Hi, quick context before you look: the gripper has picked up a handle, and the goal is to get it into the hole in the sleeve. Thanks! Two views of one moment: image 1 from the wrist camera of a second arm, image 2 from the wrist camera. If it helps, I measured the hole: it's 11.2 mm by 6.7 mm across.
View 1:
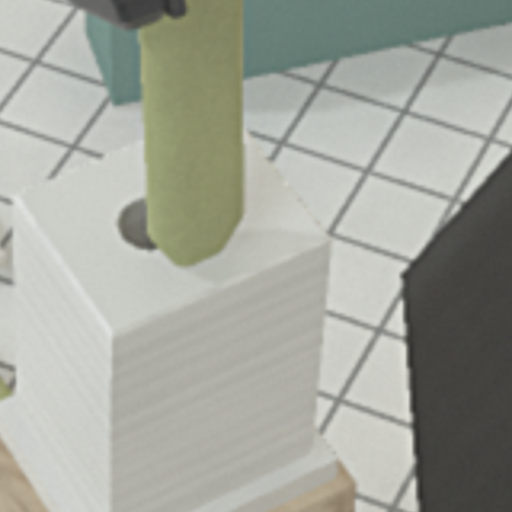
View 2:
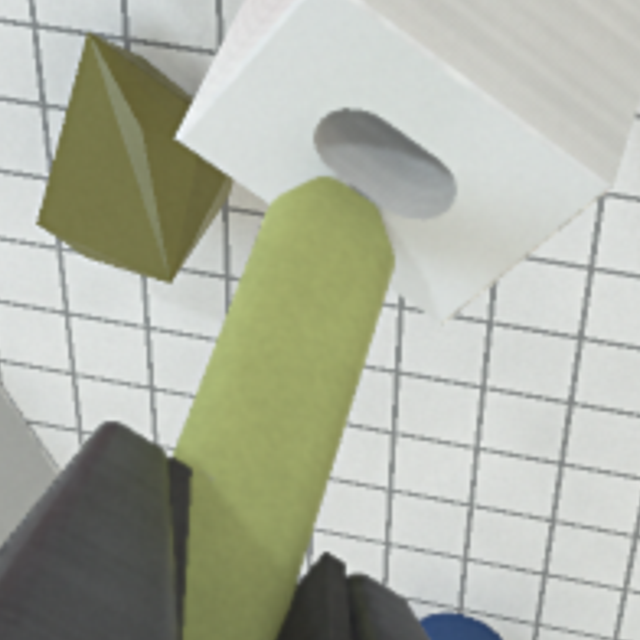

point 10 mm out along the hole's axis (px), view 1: (173, 148)
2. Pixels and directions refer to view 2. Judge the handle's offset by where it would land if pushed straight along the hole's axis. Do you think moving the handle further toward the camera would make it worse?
No
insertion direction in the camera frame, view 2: [0.31, -0.76, 0.57]
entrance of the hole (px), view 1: (171, 215)
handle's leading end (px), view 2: (342, 205)
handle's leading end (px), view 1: (196, 249)
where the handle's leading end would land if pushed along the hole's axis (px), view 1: (196, 251)
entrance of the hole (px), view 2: (385, 165)
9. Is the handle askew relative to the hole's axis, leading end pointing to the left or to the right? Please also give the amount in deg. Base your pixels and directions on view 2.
2° left
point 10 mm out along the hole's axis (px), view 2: (345, 262)
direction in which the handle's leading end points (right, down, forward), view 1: [0.01, 0.78, 0.63]
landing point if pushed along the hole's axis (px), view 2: (344, 201)
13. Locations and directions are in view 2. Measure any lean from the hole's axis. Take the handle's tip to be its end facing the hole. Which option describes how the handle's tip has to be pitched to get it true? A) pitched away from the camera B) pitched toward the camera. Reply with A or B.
B
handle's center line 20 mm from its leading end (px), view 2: (277, 393)
